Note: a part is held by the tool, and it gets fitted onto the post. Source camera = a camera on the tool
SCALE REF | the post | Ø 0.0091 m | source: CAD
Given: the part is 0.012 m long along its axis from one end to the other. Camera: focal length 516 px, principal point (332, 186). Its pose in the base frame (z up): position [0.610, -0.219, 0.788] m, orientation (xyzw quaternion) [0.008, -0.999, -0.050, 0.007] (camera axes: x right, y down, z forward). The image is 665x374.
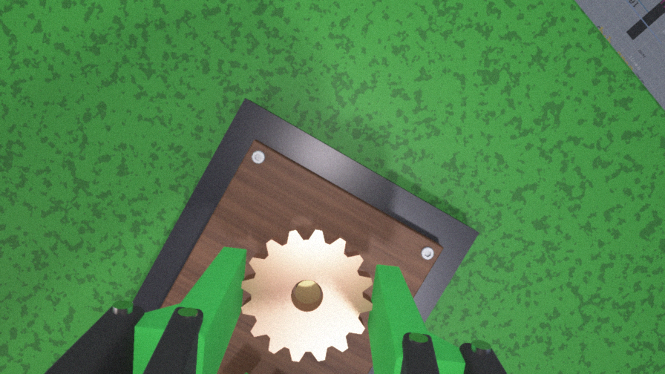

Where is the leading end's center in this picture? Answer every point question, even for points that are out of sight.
(307, 288)
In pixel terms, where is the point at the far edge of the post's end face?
(306, 304)
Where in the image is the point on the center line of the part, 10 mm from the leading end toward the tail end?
(307, 294)
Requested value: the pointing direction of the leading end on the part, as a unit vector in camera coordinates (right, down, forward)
[-0.02, -0.01, 1.00]
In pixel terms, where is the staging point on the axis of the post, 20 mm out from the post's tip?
(305, 311)
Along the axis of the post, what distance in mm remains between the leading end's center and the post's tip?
2 mm
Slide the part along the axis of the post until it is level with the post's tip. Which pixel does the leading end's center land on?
(308, 286)
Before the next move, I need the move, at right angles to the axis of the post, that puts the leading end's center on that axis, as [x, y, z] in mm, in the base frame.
[0.1, 2.1, 0.0]
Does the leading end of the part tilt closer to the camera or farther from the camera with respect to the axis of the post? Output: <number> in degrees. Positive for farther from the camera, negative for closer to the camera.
5
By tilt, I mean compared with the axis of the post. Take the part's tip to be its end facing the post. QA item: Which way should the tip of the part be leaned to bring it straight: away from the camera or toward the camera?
The tip should be leaned 5° toward the camera.
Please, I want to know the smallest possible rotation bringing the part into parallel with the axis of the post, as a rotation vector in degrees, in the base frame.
[-5, 1, 0]
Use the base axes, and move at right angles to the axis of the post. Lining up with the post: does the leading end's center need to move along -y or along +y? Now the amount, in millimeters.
2 mm +y
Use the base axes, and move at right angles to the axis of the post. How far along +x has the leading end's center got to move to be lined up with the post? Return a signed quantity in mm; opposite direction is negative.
0
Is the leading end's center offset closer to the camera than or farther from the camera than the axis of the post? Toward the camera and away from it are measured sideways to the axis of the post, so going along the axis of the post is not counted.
Closer
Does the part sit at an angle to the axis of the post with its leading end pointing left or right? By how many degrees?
0 degrees
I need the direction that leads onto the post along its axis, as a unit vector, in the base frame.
[0.00, 0.00, -1.00]
